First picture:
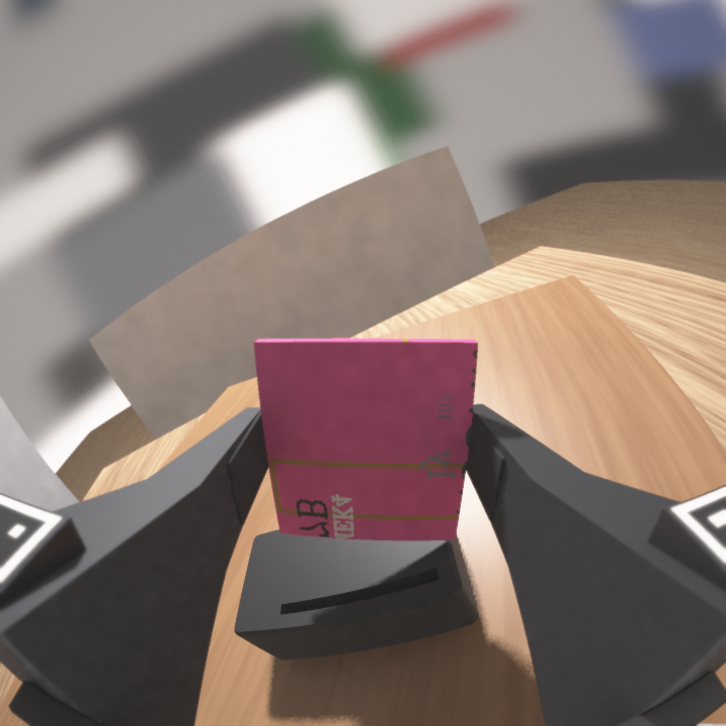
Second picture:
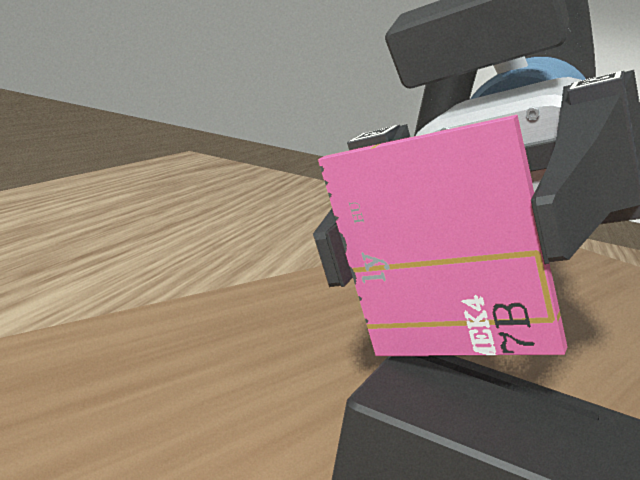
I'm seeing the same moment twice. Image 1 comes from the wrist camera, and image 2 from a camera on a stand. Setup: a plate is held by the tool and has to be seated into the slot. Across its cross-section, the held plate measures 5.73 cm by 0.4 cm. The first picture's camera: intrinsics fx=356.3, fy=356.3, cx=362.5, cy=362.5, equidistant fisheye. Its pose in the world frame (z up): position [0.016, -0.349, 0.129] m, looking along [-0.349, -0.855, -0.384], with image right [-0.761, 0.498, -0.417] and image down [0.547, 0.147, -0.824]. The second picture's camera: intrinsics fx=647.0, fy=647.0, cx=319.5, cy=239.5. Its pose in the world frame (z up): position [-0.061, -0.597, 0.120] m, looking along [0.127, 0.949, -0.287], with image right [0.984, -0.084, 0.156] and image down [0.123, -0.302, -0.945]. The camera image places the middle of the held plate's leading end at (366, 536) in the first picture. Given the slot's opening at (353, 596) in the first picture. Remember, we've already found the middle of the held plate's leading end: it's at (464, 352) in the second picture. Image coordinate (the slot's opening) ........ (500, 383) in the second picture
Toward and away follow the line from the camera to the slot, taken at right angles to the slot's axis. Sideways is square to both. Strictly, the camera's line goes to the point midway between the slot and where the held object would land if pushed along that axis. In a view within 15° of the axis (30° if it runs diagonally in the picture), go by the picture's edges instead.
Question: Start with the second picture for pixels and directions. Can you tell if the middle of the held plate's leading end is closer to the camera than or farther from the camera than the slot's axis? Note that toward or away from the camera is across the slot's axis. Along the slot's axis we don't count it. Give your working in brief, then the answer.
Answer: The second picture: leading end at (464, 352), slot at (500, 383)
The first picture: leading end at (366, 536), slot at (353, 596)
Let g be the gap along the axis, d the offset away from the second picture's camera, and s the offset to the right in the second picture
s ≈ -12.4 mm
In the second picture it looks 5.4 mm out along the axis: 0.9 g + 0.43 d + 0.01 s = 5.4
In the first picture it looks 11.1 mm out along the axis: 0.61 g - 0.68 d + 0.42 s = 11.1
Solving: g = 12.3 mm, d = -12.9 mm
Final answer: closer
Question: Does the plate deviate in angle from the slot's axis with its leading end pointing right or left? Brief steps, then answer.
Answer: Leading end at (464, 352)
50 mm back along its center line: (422, 189)
If it were straight, that would be at (505, 186)
The difference has a component of 77.9 px left
At about 3.74 px/mm, that's 77.9 / 3.74 = 20.8 mm
Its rear end leans asin(20.8 / 50) = 25° that way, so its leading end points right
Final answer: right
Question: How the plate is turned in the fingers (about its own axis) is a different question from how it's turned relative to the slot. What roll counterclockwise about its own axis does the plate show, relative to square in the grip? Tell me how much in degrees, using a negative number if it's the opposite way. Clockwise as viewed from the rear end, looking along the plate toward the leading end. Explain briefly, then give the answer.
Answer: Across its leading end, its midline runs from (378, 353) to (566, 351)
Square in the fingers, that would run from (375, 356) to (567, 347)
So it's rolled about 5° clockwise
Final answer: -5
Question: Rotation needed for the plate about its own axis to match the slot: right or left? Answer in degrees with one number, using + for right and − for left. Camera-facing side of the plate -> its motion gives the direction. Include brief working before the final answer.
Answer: Across its leading end, its midline runs from (378, 353) to (566, 351)
Matched to the slot, that would run from (375, 356) to (567, 347)
So it's rolled about 5° left
Final answer: 5
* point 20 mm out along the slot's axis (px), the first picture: (324, 568)
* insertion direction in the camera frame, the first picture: [0.42, 0.82, 0.38]
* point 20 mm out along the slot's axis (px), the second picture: (516, 324)
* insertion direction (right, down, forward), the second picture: [-0.16, 0.95, 0.29]
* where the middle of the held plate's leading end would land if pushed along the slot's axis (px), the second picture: (455, 389)
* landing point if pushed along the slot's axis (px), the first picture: (381, 554)
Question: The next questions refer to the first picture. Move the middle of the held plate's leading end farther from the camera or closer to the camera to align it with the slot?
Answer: closer
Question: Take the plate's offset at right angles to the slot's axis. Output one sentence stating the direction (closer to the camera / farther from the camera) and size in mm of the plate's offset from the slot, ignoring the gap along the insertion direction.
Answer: The plate is 6.5 mm farther from the camera.
